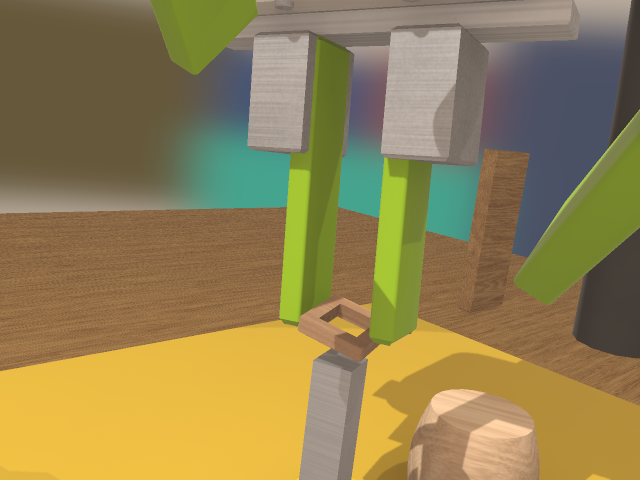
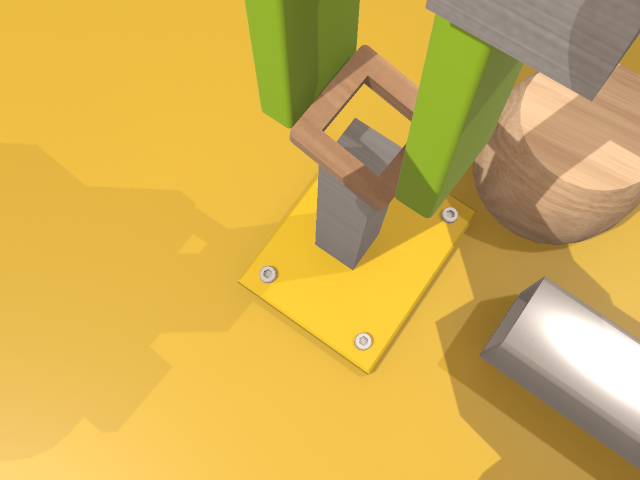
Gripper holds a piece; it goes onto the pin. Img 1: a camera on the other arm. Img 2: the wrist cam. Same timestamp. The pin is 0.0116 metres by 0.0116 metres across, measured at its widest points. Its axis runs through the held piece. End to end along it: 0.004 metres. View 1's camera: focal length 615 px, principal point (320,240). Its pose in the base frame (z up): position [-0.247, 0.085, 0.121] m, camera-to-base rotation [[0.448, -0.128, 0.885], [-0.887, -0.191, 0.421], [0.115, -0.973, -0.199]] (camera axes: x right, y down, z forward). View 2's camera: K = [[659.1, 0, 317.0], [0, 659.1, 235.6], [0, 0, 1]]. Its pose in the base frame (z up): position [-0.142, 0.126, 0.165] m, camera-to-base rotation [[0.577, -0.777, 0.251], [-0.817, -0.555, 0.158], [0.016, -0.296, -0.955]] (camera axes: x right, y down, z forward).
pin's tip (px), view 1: (341,359)
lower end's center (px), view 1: (344,332)
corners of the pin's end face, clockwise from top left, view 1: (313,360), (331,348), (368,359), (351,372)
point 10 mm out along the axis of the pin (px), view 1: (345,325)
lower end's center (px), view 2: (369,132)
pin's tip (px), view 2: (363,157)
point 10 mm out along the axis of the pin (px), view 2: (368,133)
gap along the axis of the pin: 7 mm
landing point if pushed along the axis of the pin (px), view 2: (365,150)
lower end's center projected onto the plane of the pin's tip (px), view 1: (341,357)
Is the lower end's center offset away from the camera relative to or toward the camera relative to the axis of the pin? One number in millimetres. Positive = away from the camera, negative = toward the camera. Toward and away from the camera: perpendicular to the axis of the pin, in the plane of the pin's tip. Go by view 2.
+2
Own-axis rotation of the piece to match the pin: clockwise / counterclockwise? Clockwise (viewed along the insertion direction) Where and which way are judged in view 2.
counterclockwise
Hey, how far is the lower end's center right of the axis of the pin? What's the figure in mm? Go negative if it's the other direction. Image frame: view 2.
0
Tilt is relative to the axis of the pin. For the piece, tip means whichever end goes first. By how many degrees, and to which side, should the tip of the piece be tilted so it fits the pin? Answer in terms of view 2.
6° to the right
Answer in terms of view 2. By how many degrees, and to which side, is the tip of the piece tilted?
6° to the left
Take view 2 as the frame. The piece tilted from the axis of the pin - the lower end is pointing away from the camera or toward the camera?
away
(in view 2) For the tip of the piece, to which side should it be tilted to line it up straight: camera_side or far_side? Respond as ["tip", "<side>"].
["tip", "camera_side"]
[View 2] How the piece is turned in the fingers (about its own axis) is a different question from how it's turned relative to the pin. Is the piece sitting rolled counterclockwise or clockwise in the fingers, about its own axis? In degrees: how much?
clockwise, 3°
